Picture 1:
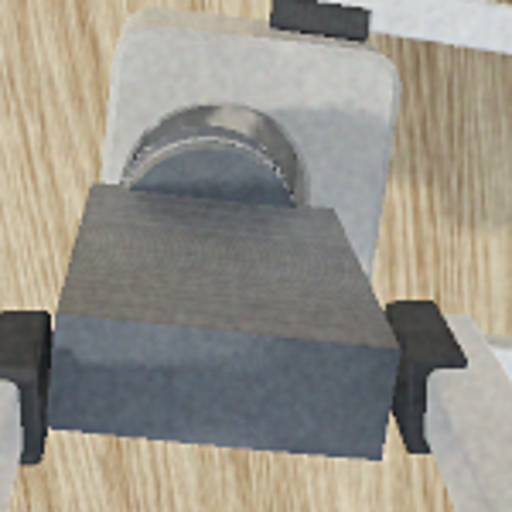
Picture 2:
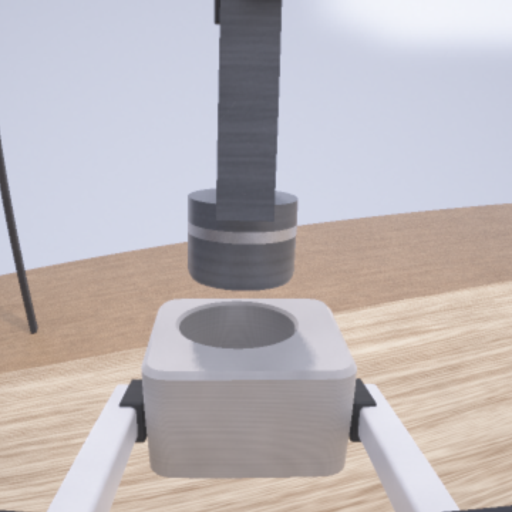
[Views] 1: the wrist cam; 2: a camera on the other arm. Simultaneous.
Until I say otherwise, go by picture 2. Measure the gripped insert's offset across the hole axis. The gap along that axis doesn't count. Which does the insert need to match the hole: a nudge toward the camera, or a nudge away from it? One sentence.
It needs a nudge toward the camera.

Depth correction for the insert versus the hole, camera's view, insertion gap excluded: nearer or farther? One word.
nearer
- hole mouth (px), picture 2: [237, 322]
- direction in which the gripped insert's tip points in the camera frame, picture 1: [-0.01, -0.24, 0.97]
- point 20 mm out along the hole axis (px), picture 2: [237, 257]
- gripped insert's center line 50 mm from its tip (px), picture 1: [212, 290]
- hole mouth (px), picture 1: [215, 195]
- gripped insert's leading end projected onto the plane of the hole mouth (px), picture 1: [203, 188]
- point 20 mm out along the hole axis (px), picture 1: [219, 223]
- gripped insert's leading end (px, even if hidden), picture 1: [205, 207]
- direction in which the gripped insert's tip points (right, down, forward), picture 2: [-0.02, 0.91, 0.41]

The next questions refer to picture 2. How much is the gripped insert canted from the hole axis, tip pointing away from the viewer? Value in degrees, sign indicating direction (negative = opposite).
0
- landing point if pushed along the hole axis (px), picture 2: [240, 319]
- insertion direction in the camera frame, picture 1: [-0.01, -0.26, 0.97]

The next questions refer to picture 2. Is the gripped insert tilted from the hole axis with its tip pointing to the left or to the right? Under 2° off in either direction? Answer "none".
none
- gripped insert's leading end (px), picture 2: [240, 274]
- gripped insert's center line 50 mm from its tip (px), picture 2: [245, 100]

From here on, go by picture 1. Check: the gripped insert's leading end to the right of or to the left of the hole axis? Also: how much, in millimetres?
left, 2 mm

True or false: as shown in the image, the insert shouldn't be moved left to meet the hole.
True
